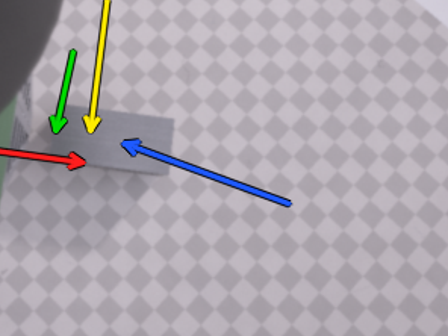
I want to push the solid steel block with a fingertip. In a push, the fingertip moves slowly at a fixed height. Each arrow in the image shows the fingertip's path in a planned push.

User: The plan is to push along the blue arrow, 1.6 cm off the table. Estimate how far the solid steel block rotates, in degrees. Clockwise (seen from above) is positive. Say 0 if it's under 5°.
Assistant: 0
